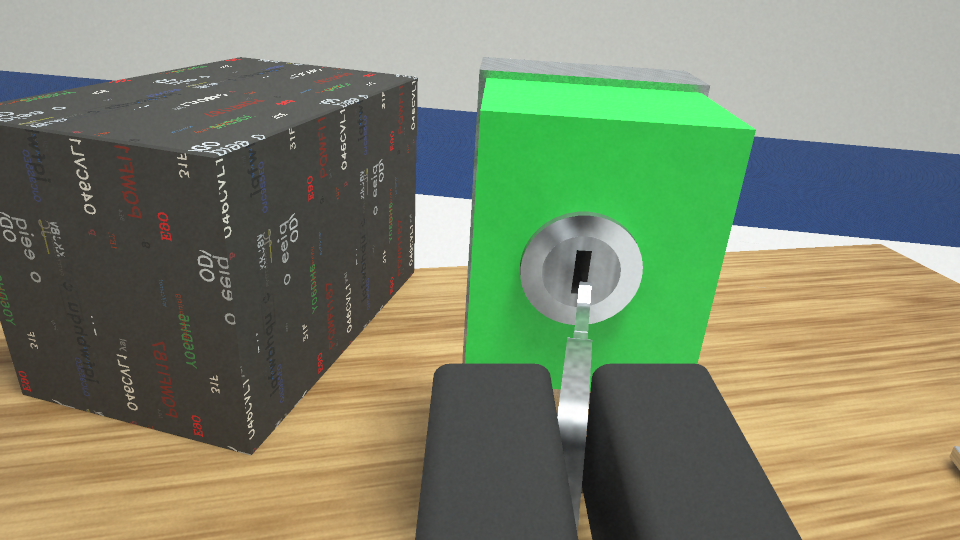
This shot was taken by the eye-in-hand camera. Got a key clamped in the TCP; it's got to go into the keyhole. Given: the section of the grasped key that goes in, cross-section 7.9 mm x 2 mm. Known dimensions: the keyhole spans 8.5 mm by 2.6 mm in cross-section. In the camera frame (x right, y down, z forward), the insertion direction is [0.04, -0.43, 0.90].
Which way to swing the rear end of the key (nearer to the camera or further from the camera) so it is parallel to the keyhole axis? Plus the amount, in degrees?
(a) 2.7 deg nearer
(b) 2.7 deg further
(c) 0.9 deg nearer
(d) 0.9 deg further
b
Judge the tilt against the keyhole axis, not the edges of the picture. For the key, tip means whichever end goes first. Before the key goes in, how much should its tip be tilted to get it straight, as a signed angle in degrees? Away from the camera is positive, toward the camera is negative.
-2.7°
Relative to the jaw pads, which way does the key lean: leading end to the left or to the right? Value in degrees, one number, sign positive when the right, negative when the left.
+10.8
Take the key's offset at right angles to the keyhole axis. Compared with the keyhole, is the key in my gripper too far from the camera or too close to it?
It's too far from the camera.
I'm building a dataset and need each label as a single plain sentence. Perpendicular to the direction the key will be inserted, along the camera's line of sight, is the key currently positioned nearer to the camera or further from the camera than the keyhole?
It is positioned further from the camera.
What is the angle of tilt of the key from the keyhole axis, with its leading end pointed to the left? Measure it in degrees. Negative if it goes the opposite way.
-8.1
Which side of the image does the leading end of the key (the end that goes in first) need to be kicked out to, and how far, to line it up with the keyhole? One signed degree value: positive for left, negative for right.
8.1°
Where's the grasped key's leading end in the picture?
(585, 288)
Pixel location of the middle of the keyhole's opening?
(581, 272)
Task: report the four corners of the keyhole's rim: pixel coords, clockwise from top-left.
(576, 250), (591, 251), (585, 294), (570, 293)
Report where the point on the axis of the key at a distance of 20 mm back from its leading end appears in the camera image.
(579, 349)
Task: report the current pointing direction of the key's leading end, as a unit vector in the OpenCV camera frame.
[0.19, -0.42, 0.89]
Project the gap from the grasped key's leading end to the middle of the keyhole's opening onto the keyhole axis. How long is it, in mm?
3.0 mm
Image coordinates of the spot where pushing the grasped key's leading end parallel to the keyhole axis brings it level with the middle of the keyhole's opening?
(583, 280)
